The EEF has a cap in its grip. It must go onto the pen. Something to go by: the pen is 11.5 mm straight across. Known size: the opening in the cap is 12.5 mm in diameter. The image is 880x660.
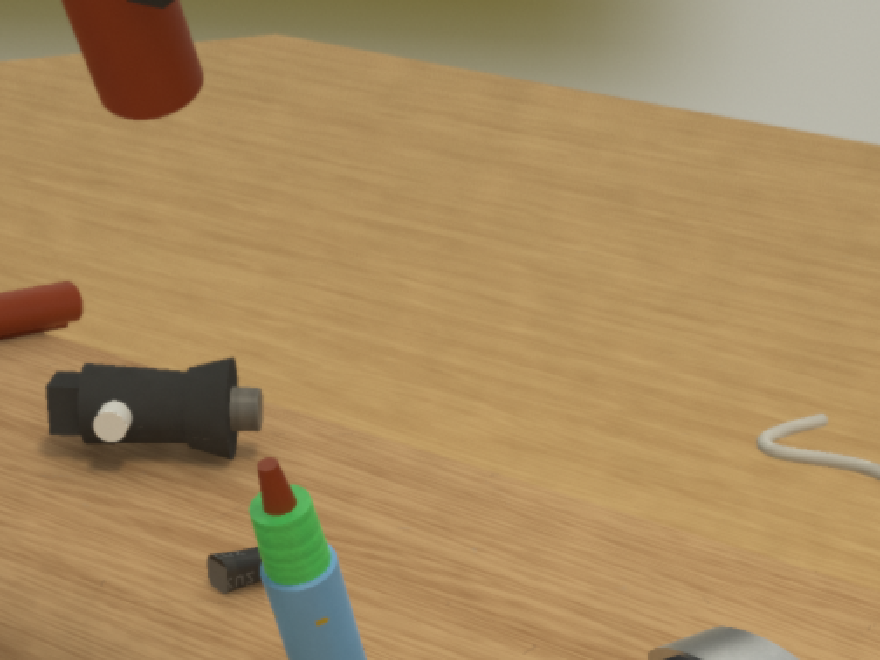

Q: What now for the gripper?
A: Swing the cap's rear end 2.2° to the right and 11.3° further from the camera, pivoting on its leading end. Move the cap 4.0 mm further from the camera. Then guide it straight on.
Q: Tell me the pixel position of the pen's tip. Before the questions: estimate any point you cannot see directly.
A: (267, 464)
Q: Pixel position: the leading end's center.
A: (151, 85)
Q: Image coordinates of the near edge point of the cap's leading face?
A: (162, 119)
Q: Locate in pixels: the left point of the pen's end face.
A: (257, 467)
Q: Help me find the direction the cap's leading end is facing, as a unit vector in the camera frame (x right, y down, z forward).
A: [0.04, 0.55, 0.83]
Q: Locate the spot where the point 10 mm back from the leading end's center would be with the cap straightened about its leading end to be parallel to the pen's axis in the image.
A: (130, 17)
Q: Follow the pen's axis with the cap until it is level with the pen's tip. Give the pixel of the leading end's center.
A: (272, 478)
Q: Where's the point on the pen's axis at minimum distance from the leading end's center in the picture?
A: (146, 72)
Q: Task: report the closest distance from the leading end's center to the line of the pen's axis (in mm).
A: 4.0
